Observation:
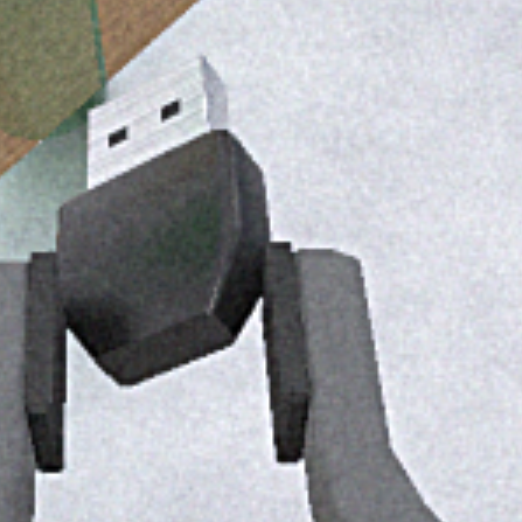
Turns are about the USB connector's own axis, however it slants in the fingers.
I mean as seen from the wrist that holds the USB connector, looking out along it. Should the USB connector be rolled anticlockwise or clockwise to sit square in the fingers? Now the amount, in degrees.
31 deg clockwise

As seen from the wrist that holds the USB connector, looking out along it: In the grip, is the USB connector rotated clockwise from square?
no

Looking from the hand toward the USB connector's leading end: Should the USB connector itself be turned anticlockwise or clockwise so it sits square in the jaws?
clockwise

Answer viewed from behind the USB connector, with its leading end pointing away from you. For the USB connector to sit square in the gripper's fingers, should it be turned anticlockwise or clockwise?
clockwise
